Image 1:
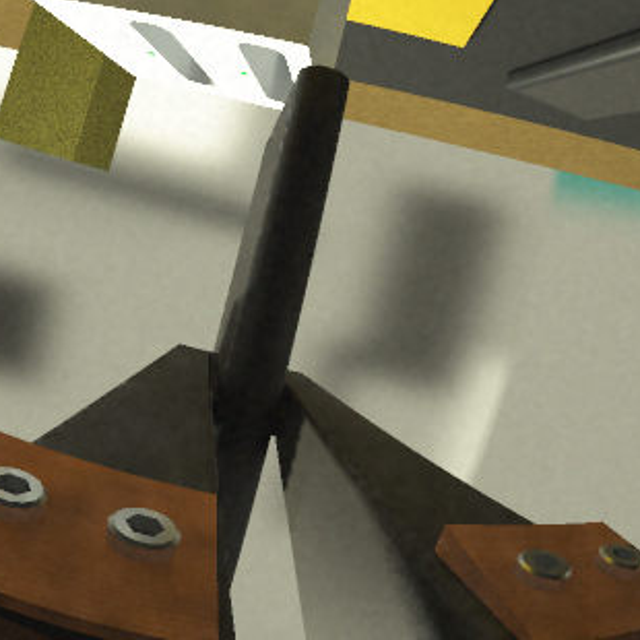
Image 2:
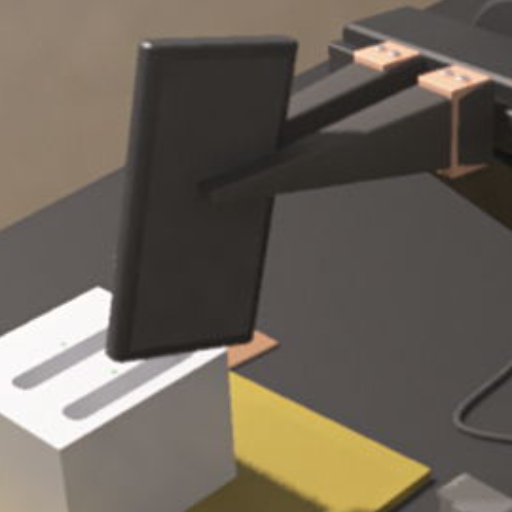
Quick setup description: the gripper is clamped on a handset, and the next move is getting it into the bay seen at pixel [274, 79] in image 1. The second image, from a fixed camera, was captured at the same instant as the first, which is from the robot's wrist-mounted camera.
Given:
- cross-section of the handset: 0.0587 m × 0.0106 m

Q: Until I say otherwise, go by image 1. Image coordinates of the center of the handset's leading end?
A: [301, 117]
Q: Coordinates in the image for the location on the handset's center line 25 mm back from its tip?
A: [278, 215]
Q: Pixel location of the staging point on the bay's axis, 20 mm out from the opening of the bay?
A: [255, 149]
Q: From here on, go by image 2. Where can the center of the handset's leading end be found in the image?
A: [180, 348]
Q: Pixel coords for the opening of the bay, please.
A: [130, 380]
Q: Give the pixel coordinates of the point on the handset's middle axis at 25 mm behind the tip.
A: [188, 283]
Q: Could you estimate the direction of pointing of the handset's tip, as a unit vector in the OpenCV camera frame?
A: [-0.09, 0.93, 0.35]
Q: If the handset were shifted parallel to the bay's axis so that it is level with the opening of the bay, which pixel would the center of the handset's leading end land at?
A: [182, 375]
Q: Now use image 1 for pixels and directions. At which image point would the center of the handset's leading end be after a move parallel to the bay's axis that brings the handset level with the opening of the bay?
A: [312, 74]
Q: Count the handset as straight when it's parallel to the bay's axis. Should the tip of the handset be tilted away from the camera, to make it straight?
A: No
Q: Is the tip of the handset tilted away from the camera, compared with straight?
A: Yes
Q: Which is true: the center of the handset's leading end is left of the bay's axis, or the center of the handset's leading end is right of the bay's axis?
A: right
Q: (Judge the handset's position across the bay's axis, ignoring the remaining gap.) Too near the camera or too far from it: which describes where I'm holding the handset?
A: Too near the camera.
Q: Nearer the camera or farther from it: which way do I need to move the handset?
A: Farther from it.
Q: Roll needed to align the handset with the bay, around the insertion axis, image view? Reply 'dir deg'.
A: ccw 13
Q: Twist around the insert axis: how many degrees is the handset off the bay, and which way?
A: 13°, clockwise
